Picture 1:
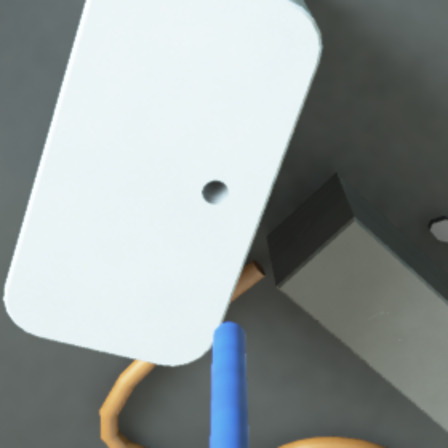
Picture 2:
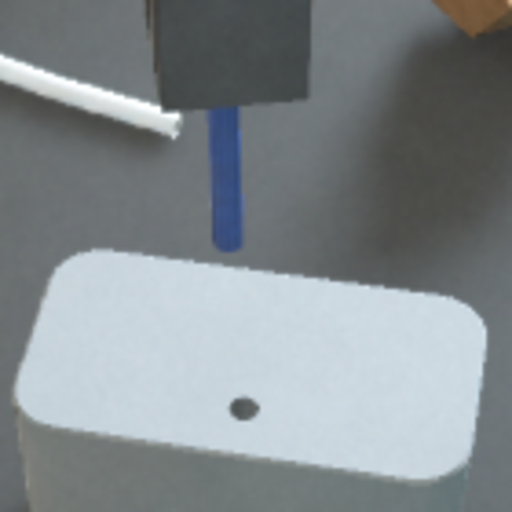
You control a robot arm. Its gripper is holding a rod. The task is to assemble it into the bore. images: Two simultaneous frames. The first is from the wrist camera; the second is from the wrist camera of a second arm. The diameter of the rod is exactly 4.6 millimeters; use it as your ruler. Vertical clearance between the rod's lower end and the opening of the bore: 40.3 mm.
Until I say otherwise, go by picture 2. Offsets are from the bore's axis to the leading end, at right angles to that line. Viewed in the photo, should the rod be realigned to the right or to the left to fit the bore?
Right
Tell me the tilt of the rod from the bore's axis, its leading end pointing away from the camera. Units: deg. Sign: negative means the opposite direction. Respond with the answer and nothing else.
-3
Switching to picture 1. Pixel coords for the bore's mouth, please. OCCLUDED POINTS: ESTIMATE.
(215, 192)
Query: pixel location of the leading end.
(229, 336)
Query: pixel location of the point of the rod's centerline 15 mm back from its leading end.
(229, 409)
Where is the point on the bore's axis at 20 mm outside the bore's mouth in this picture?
(220, 247)
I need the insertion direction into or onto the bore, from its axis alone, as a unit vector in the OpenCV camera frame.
[-0.06, -0.32, 0.95]
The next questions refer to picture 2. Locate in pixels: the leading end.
(228, 242)
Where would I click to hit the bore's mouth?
(244, 408)
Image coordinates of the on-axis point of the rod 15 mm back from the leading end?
(225, 165)
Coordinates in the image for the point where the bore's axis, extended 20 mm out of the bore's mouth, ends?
(244, 329)
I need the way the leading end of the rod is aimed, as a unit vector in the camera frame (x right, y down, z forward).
[0.02, 0.67, 0.74]
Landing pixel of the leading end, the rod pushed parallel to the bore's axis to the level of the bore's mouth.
(229, 411)
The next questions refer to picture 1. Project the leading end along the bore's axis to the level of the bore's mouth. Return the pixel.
(216, 204)
